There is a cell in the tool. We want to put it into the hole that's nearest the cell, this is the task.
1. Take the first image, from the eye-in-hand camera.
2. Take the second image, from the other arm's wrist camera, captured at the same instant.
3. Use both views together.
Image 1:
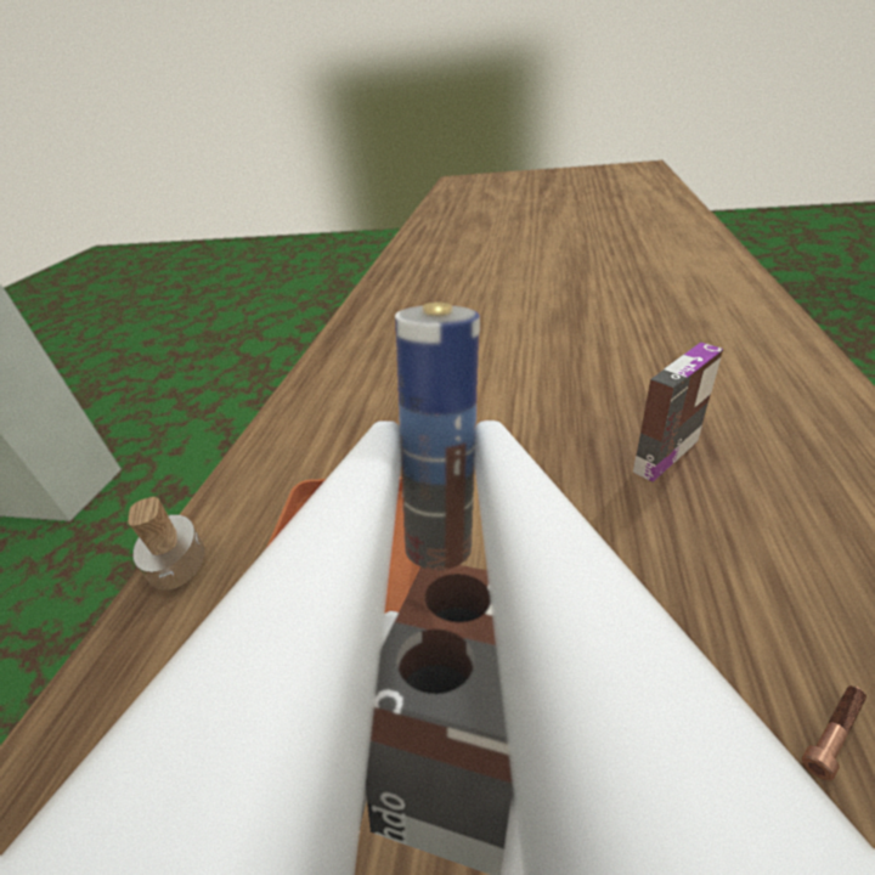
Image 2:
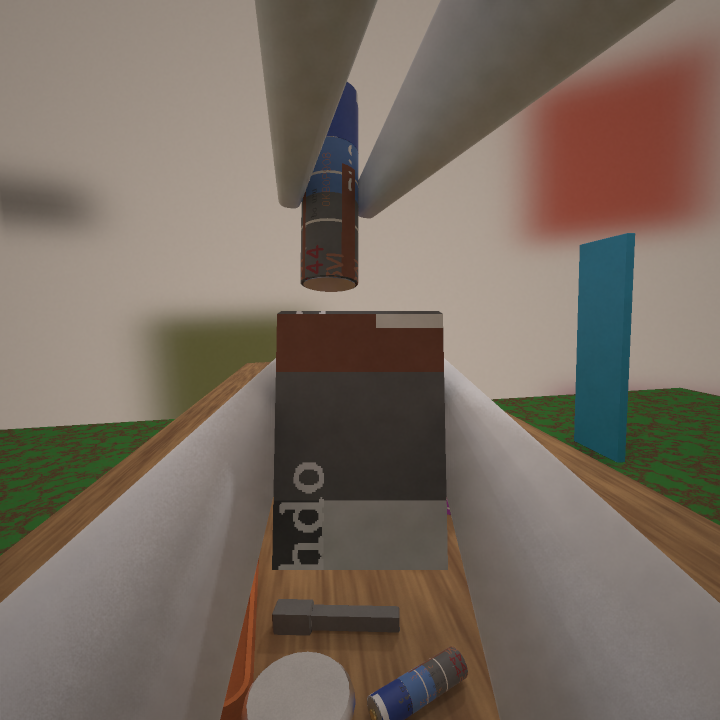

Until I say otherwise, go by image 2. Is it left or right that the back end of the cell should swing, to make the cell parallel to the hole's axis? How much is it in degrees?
0 degrees
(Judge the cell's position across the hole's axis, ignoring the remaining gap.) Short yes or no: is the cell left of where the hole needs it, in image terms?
Yes
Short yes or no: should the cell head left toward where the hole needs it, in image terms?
No
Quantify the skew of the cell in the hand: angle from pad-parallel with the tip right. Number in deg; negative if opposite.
0
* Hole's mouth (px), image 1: (458, 596)
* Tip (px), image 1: (438, 548)
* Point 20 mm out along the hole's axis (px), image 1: (459, 523)
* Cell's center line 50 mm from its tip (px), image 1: (437, 313)
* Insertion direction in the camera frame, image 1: [0.00, 0.90, 0.44]
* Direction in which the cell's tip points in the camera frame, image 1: [0.00, 0.90, 0.44]
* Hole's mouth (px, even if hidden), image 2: (347, 336)
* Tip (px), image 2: (329, 285)
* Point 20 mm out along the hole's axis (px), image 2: (347, 257)
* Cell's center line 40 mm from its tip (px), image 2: (330, 133)
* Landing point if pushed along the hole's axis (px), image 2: (329, 335)
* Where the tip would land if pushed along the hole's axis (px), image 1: (438, 593)
